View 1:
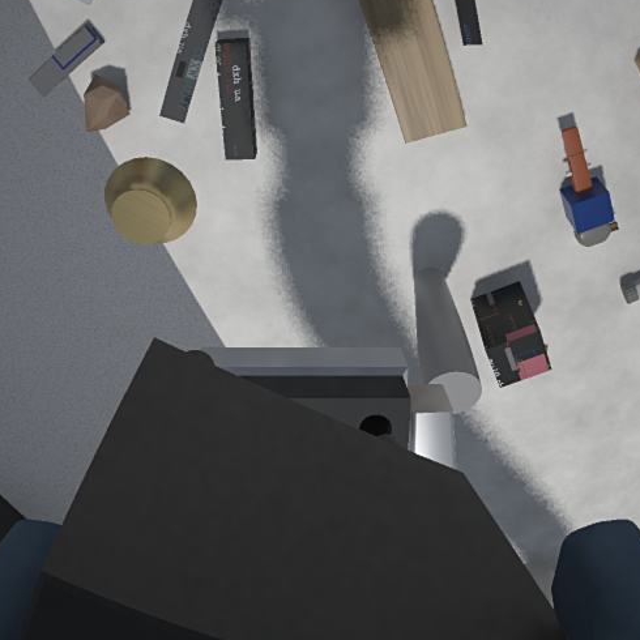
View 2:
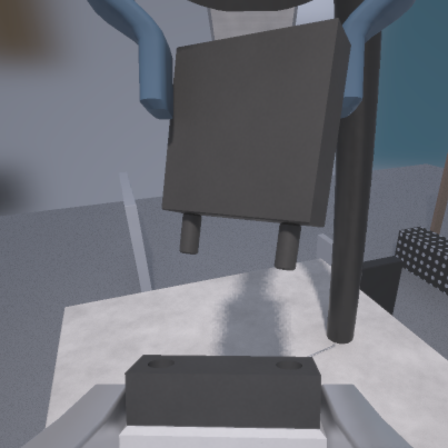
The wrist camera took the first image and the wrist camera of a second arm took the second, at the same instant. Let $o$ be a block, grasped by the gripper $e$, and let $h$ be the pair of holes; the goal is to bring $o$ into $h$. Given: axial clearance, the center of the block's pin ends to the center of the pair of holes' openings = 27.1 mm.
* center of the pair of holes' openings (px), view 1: [295, 429]
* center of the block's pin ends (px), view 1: [293, 410]
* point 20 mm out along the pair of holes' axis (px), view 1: [290, 475]
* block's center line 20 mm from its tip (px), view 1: [304, 470]
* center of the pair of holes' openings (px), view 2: [224, 364]
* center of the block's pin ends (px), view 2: [232, 260]
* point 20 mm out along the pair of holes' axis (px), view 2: [224, 291]
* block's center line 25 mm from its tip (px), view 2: [242, 178]
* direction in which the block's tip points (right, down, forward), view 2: [-0.12, 0.99, 0.12]
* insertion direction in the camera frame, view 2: [0.00, 0.99, 0.11]
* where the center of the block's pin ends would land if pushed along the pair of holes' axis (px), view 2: [233, 346]
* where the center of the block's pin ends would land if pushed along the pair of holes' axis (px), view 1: [299, 358]

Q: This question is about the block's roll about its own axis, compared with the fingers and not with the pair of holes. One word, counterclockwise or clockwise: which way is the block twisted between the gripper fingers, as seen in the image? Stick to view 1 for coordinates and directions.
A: clockwise

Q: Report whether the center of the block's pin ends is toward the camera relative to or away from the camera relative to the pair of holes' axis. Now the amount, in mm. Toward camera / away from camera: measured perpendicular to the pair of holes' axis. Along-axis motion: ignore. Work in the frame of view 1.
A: 16.4 mm toward

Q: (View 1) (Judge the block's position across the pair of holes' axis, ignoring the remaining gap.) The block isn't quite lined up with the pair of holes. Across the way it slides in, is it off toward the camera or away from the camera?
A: toward

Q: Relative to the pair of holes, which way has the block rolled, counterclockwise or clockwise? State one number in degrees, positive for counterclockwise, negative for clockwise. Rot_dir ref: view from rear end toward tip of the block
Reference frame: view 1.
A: -28

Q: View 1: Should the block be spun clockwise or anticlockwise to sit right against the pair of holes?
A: anticlockwise

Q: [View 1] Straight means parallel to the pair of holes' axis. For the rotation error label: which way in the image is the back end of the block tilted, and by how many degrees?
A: Right, 7°

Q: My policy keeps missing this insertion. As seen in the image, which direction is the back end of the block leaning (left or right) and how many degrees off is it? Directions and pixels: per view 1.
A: Right, 7 degrees
